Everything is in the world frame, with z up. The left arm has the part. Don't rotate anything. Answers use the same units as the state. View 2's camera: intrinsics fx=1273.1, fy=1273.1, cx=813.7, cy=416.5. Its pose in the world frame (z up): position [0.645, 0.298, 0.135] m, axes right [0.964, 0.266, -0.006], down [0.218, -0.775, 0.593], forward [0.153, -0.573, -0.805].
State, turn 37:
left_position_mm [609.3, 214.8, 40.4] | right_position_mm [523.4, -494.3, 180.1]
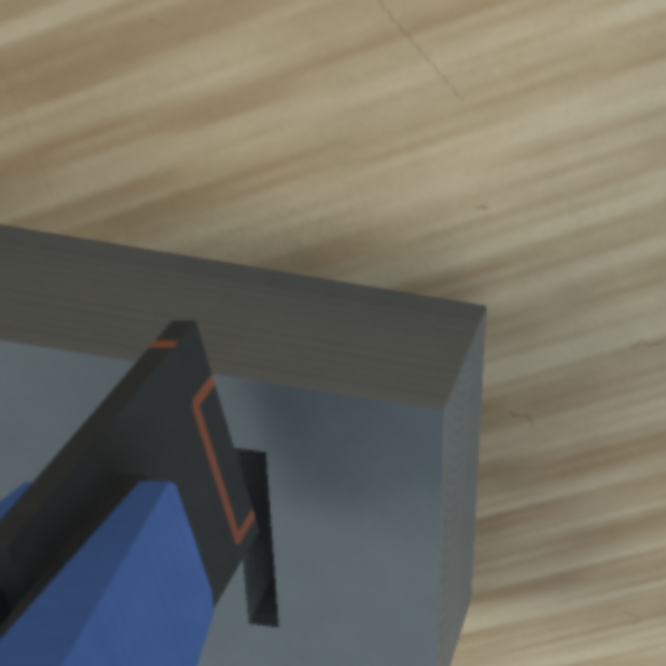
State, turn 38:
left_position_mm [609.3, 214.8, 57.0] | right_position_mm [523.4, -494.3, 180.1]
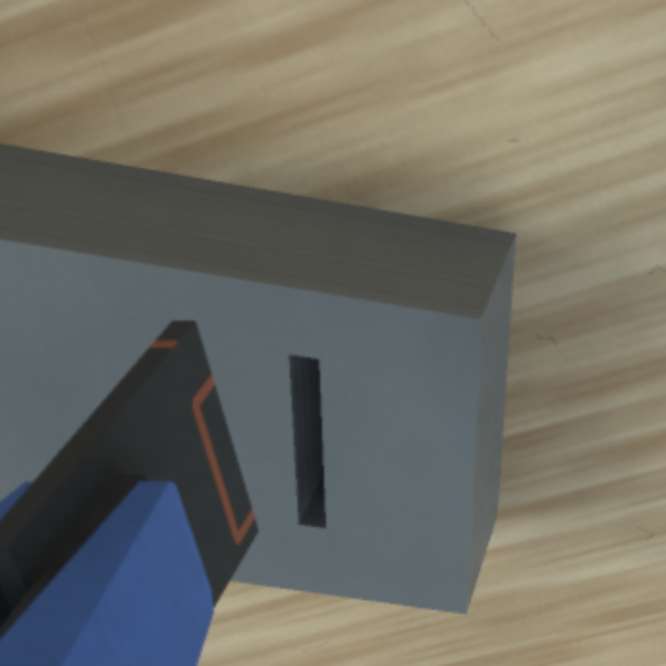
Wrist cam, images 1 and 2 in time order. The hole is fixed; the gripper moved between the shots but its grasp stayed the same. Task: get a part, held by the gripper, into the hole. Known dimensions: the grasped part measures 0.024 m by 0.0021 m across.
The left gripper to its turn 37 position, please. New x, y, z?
[609.3, 214.8, 40.4]
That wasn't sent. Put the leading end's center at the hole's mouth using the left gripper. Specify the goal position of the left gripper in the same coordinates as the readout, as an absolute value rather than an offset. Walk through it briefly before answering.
Now at [609.3, 214.8, 57.0]
Move by [2.7, -17.0, -19.7]
x: 609.3 + 2.7 = 612.0
y: 214.8 - 17.0 = 197.8
z: 57.0 - 19.7 = 37.3
Answer: [612.0, 197.8, 37.3]
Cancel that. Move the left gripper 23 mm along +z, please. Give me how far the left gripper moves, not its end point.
[0.0, 0.0, 23.0]
